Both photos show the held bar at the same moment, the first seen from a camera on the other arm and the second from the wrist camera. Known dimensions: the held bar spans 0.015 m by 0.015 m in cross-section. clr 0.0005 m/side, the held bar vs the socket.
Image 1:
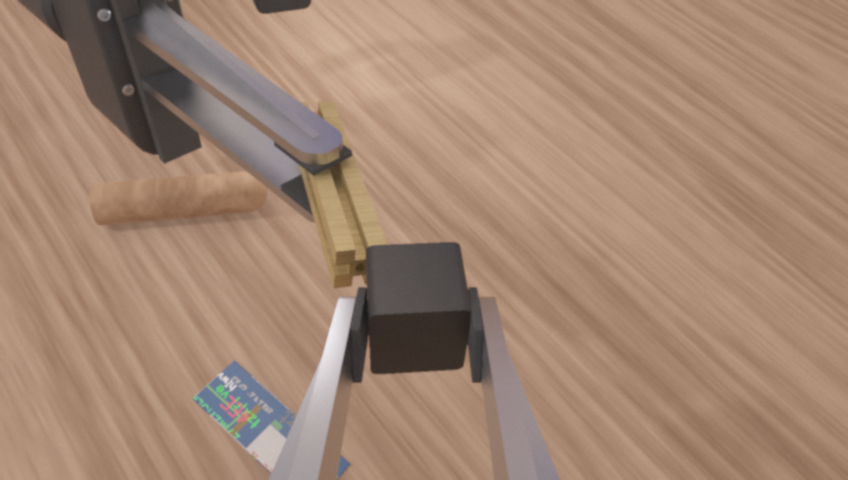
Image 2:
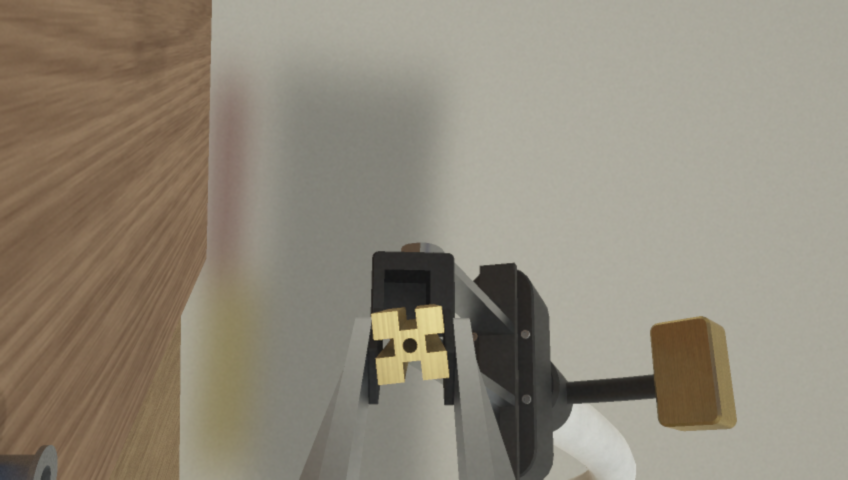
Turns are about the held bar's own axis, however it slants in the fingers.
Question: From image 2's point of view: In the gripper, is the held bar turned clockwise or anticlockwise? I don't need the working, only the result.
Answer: Anticlockwise

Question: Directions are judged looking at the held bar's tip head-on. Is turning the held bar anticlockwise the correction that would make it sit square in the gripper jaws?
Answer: Yes
